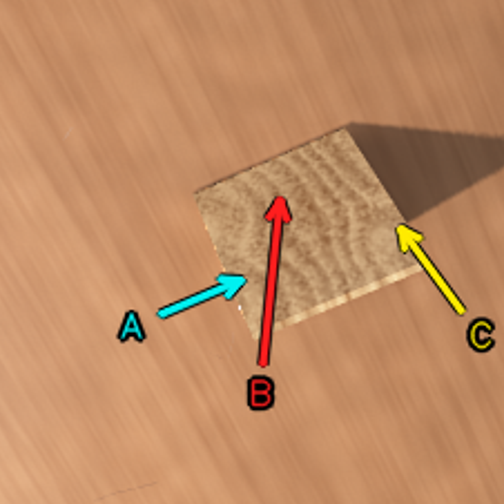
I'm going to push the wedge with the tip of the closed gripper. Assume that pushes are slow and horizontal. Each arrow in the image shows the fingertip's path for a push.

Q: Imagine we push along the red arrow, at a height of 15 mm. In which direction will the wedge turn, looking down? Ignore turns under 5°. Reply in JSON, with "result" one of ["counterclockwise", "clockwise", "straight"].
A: {"result": "clockwise"}
